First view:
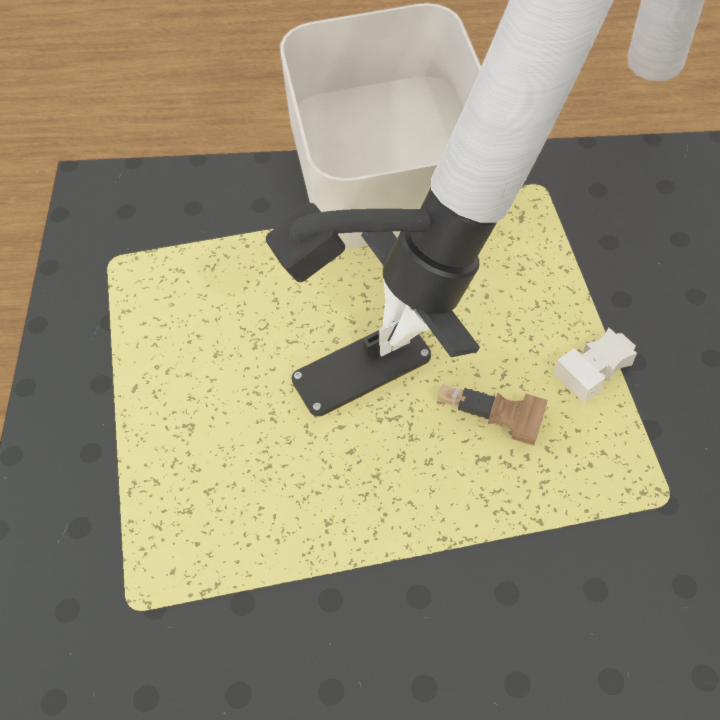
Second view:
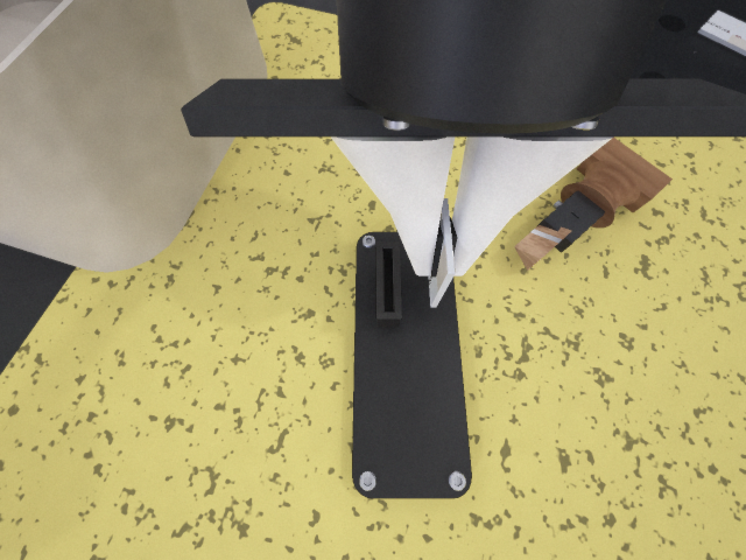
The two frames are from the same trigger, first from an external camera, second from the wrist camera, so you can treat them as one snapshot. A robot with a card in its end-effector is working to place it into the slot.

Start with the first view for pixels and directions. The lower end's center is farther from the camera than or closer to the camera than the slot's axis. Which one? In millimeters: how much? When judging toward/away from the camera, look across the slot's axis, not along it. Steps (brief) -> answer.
The first view: lower end at (395, 348), slot at (383, 333)
The second view: lower end at (431, 276), slot at (388, 278)
Let g be the gap along the axis, d the offset away from the first view's camera, and s the offset to the right in the first view
s ≈ 8.3 mm
In the first view it looks -11.2 mm out along the axis: 0.56 g + 0.83 d - 0.01 s = -11.2
In the second view it looks 15.7 mm across the axis (right is positive): -0.93 d + 0.36 s = 15.7
Solving: g = 0.4 mm, d = -13.7 mm
Final answer: 13.7 mm closer
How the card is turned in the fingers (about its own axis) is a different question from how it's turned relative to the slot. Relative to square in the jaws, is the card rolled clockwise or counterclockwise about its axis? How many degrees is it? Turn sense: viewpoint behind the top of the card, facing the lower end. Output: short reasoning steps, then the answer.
Across its lower end, its midline runs from (380, 355) to (409, 341)
Square in the fingers, that would run from (380, 355) to (409, 341)
So it's rolled about 0°
Final answer: 0°
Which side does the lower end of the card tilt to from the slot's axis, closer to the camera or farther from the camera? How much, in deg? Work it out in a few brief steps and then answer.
Lower end at (395, 348)
30 mm back along its center line: (394, 324)
If it were straight, that would be at (394, 325)
The difference has a component of 0.9 px farther from the camera
At about 1.18 px/mm, that's 0.9 / 1.18 = 0.8 mm
Its top leans asin(0.8 / 30) = 2° that way, so its lower end points closer to the camera
Final answer: 2° closer
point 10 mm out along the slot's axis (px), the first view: (383, 325)
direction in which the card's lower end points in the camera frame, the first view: [0.03, 0.56, 0.83]
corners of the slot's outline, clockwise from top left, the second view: (383, 247), (392, 247), (393, 311), (384, 311)
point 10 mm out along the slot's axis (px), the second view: (389, 268)
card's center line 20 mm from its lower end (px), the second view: (440, 252)
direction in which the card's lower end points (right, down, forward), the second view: [0.02, 0.37, 0.93]
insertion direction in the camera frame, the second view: [0.00, 0.35, 0.94]
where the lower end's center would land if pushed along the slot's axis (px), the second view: (431, 276)
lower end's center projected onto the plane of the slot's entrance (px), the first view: (395, 348)
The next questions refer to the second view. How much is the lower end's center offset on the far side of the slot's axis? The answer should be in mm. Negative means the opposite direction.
5.4
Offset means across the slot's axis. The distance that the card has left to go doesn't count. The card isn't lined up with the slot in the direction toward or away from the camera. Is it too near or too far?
Too far
